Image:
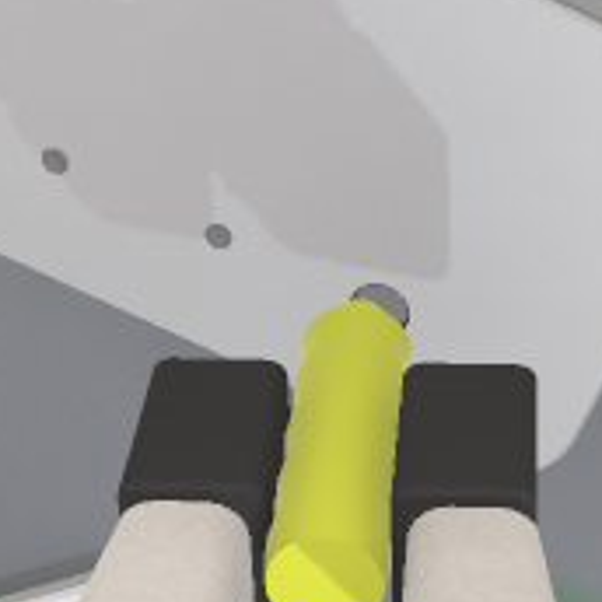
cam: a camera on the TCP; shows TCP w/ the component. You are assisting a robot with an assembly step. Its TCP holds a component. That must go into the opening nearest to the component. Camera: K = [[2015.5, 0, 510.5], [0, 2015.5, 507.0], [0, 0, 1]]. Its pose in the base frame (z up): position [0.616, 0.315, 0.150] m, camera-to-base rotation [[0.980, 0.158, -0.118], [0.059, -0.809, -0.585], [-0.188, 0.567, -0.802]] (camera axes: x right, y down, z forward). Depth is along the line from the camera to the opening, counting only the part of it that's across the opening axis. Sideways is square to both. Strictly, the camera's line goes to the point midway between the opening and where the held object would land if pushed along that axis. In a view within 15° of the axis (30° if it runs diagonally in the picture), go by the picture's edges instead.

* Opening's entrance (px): (379, 310)
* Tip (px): (360, 320)
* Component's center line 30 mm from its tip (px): (330, 545)
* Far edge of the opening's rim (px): (368, 332)
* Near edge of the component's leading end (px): (370, 300)
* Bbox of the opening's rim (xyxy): [351, 285, 407, 335]
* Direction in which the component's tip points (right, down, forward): [0.01, -0.59, 0.81]
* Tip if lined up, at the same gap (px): (357, 355)
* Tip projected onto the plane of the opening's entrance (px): (382, 277)
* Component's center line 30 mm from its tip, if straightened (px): (251, 536)

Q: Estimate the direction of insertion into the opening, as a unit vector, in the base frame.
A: [0.00, 0.00, -1.00]

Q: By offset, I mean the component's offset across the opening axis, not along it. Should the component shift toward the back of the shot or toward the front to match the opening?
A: Toward the back

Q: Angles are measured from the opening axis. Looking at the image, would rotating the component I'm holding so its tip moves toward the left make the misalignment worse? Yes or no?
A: Yes

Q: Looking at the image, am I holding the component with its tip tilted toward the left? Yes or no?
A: Yes

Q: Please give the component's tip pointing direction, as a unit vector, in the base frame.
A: [-0.18, 0.00, -0.98]

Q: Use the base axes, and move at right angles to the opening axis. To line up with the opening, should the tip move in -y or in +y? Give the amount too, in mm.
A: -y, 3.3 mm
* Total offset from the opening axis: 3.3 mm
